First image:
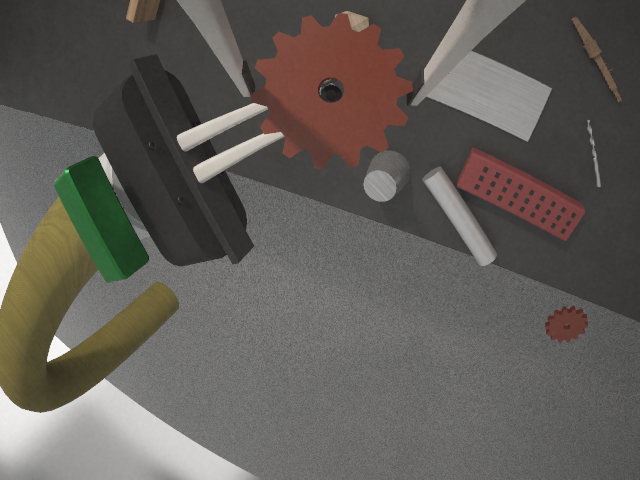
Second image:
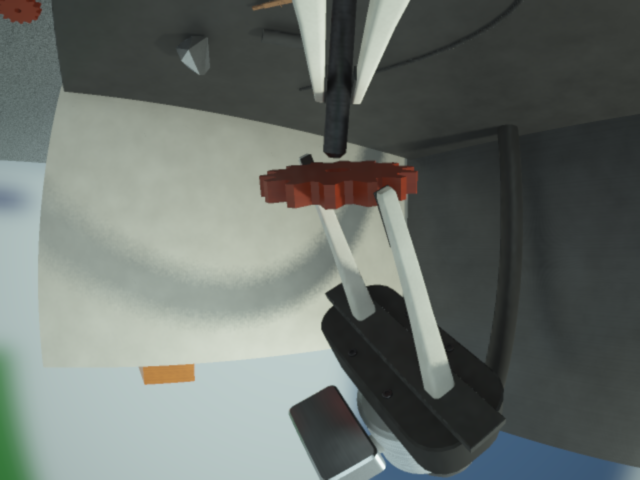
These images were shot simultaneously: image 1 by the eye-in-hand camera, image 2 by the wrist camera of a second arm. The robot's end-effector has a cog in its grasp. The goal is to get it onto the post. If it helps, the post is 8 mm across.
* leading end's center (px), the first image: (332, 91)
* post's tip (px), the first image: (331, 95)
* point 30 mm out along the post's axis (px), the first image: (334, 100)
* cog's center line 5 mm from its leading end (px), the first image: (331, 90)
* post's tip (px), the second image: (334, 157)
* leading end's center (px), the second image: (337, 170)
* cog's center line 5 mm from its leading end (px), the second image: (338, 184)
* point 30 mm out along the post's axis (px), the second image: (328, 239)
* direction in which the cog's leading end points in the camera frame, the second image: [-0.06, -0.94, -0.33]
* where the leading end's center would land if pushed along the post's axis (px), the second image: (338, 157)
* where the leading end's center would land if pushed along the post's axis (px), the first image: (331, 90)
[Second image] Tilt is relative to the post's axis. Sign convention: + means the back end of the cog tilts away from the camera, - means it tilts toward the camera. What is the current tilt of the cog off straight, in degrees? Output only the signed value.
-2
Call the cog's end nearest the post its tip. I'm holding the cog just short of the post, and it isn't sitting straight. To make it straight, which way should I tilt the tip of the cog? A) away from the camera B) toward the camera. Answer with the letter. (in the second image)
B
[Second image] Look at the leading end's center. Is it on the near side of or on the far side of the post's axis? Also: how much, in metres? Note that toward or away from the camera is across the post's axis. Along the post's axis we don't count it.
far side, 0.001 m
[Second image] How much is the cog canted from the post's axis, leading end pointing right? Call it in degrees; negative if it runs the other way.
-7
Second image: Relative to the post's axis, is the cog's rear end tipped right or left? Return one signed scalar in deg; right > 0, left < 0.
7
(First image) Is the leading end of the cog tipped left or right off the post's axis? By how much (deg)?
right, 5°
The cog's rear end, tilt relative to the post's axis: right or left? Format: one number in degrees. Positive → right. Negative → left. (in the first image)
-5
